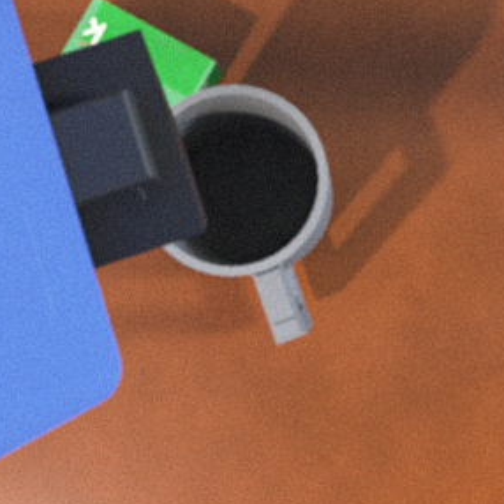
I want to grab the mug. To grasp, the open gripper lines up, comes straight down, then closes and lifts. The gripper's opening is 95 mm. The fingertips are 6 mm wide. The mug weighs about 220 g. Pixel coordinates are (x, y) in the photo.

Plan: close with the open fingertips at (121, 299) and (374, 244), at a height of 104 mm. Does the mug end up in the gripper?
No
